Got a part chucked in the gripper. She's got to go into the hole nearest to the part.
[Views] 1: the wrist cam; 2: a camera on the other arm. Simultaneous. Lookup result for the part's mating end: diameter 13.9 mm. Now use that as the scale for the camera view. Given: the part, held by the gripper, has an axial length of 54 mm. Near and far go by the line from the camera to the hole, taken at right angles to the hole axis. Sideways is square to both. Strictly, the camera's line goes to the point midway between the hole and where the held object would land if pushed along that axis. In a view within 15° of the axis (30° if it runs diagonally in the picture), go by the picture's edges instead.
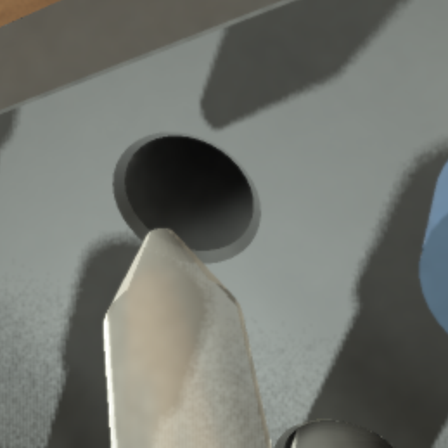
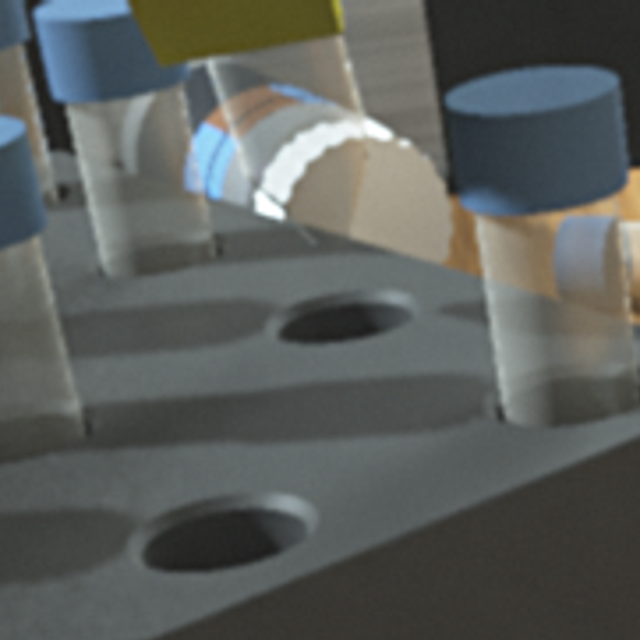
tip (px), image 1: (161, 240)
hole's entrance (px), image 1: (184, 199)
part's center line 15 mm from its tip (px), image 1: (176, 345)
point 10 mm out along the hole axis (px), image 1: (156, 249)
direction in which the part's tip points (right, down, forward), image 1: [-0.02, -0.52, 0.85]
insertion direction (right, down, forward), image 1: [0.39, -0.42, 0.82]
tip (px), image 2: (332, 241)
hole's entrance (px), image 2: (343, 316)
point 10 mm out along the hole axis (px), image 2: (327, 229)
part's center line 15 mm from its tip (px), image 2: (300, 134)
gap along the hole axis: 0.0086 m
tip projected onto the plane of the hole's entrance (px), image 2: (346, 316)
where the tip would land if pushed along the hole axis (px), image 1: (185, 197)

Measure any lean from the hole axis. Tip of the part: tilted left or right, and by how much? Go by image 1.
Left by 24°

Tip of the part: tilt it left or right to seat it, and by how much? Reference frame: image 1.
Right by 24°
